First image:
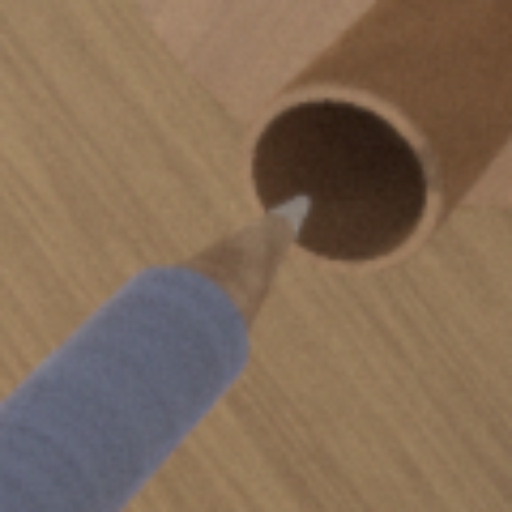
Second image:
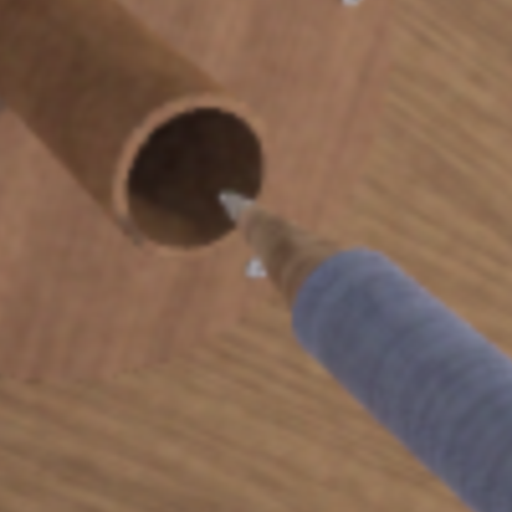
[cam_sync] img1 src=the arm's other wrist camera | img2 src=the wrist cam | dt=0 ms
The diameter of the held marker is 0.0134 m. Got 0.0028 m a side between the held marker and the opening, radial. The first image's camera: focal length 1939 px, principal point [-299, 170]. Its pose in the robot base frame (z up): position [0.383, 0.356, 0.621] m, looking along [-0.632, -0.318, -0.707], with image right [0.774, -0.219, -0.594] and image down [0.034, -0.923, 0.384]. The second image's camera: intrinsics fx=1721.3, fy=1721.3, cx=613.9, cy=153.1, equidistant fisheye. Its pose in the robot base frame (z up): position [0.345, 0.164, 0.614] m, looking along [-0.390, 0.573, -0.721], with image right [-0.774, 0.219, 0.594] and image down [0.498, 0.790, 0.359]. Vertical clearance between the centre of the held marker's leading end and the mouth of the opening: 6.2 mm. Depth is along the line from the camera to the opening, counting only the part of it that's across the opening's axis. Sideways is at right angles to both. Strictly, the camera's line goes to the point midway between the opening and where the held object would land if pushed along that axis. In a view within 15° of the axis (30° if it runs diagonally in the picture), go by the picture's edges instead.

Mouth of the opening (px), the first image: [336, 181]
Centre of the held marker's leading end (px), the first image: [304, 201]
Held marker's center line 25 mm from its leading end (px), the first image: [206, 303]
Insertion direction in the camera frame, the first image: [0.59, -0.38, 0.71]
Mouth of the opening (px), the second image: [196, 179]
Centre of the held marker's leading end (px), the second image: [226, 195]
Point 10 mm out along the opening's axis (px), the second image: [230, 210]
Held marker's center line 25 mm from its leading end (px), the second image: [321, 282]
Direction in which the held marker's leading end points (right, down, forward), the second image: [-0.59, -0.36, 0.72]
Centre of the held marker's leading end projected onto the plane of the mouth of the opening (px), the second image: [205, 177]
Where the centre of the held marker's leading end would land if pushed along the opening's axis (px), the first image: [325, 178]
